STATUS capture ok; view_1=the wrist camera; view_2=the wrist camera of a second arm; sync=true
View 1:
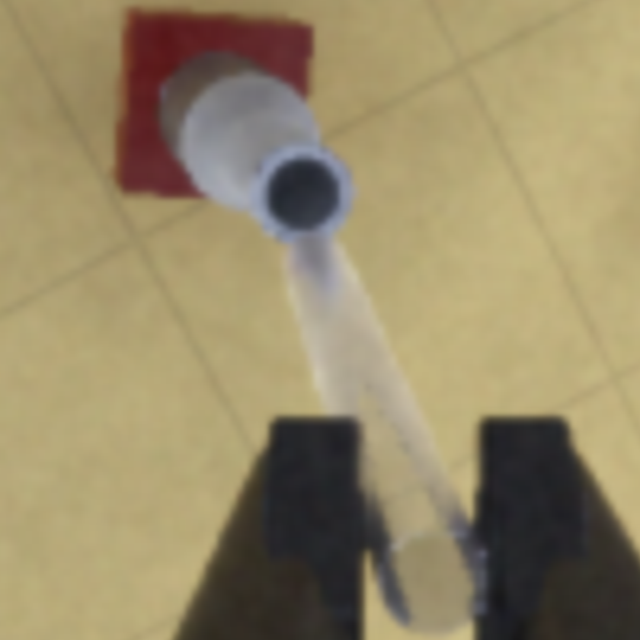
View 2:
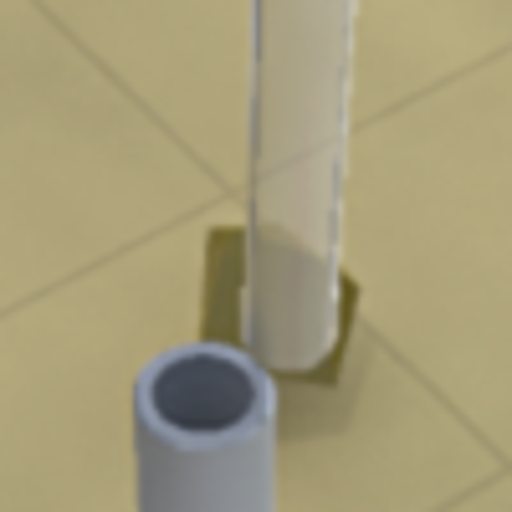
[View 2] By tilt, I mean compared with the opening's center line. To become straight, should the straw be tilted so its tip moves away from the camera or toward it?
It should be tilted so its tip moves toward the camera.

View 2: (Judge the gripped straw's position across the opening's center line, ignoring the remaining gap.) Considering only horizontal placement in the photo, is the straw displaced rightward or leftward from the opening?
It's displaced rightward.

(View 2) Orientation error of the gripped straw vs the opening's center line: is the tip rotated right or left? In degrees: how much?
1° left

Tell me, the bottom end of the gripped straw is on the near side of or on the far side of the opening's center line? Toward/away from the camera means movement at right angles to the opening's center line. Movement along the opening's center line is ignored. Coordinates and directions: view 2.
far side

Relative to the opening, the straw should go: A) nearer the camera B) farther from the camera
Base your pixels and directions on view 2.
A
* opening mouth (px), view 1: [303, 194]
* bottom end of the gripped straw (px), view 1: [315, 265]
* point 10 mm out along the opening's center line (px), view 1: [316, 208]
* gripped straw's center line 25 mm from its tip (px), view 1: [332, 311]
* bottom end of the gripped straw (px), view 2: [288, 334]
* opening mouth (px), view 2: [202, 393]
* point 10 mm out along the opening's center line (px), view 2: [201, 313]
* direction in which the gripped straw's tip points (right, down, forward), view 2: [0.09, 0.64, 0.76]
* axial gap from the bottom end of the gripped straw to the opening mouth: 5.5 mm
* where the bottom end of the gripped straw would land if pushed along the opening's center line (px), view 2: [288, 378]
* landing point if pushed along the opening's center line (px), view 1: [308, 257]
